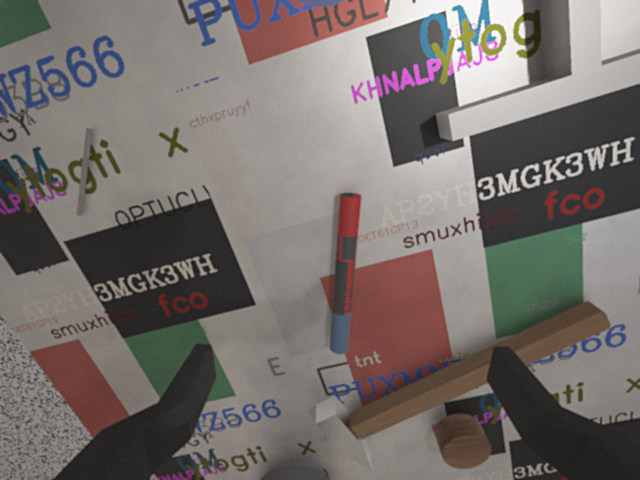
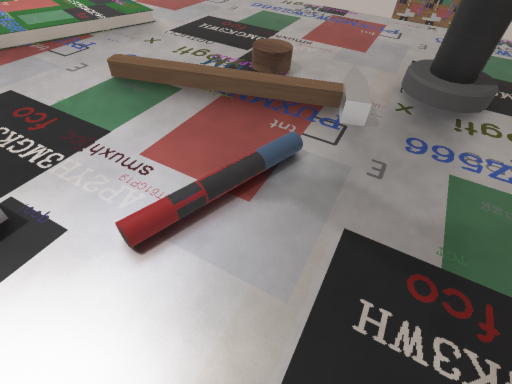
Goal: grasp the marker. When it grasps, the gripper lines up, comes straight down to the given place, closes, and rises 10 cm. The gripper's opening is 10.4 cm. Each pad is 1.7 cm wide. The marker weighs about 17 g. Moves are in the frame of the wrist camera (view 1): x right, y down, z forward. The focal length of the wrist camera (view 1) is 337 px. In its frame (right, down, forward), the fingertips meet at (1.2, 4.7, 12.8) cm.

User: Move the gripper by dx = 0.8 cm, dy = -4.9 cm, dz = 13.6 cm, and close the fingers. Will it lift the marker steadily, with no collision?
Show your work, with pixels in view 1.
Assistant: Open fingertips: (278, 237) and (411, 237)
Their height above the table: 0.7 cm
Way in: clear.
The fingers overlap it by 0.9 cm from their tips.
Width at the pads: 1.5 cm
Once gripped, the pads press on it head-on.
Weight: about 17 g
Center of mass: (344, 279), 3.7 cm horizontally from the middle of where it's gripped
The pads can hold that.
Answer: Yes.
